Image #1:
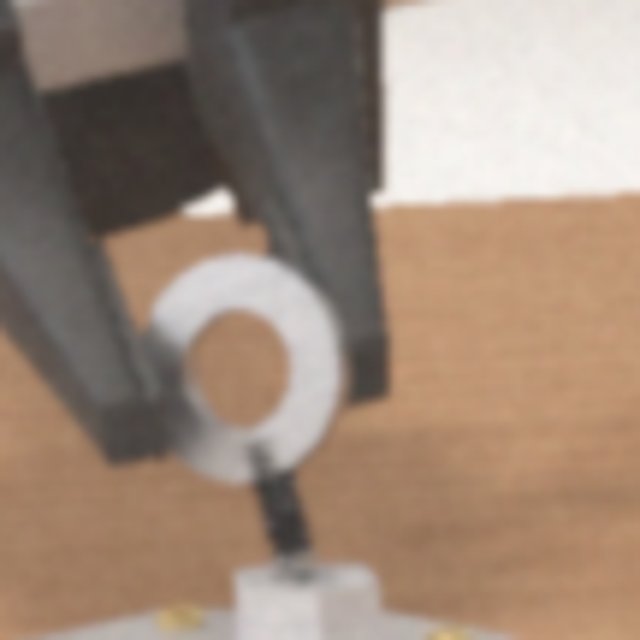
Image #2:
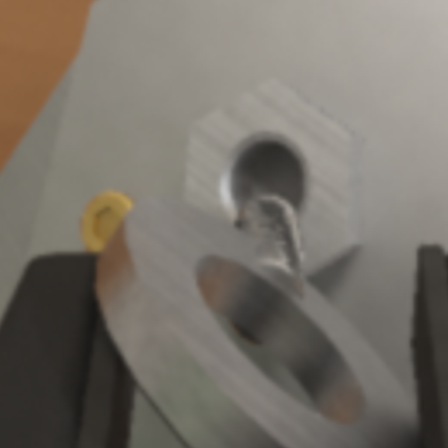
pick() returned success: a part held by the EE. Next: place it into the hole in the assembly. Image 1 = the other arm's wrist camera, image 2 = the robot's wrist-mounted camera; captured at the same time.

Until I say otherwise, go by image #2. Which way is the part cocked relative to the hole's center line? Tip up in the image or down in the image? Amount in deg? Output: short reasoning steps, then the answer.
Tip at [266, 231]
20 mm back along its center line: [263, 367]
If it were straight, that would be at [194, 235]
The difference has a component of 133.1 px down in the image
At about 21.58 px/mm, that's 133.1 / 21.58 = 6.2 mm
Its back end leans asin(6.2 / 20) = 18° that way, so its tip points up in the image
Answer: up, 18 degrees
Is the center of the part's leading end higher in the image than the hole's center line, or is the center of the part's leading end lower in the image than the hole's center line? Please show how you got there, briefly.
Tip at [266, 231], hole at [265, 183]
Gap along the axis ≈ 1.0 mm
Pushed straight in, it lands at [269, 230]
Its miss has a component of 47.5 px down in the image
Scale that way ≈ 15.53 px/mm
Offset = 47.5 / 15.53 = 3.1 mm
Answer: lower
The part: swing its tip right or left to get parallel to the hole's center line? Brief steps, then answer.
Tip at [266, 231]
20 mm back along its center line: [263, 367]
If it were straight, that would be at [194, 235]
The difference has a component of 66.2 px right
At about 17.38 px/mm, that's 66.2 / 17.38 = 3.8 mm
Its back end leans asin(3.8 / 20) = 11° that way, so its tip points left
Answer: right
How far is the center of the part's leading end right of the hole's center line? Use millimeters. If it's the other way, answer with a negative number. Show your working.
Tip at [266, 231], hole at [265, 183]
Gap along the axis ≈ 1.0 mm
Pushed straight in, it lands at [269, 230]
Its miss has a component of 4.1 px right
Scale that way ≈ 13.08 px/mm
Offset = 4.1 / 13.08 = 0.3 mm
Answer: 0.3
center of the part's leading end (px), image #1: [295, 561]
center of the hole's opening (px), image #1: [306, 577]
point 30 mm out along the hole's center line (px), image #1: [303, 258]
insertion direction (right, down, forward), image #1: [0.01, 0.96, 0.28]
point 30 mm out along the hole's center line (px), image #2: [144, 168]
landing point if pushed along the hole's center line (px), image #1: [295, 571]
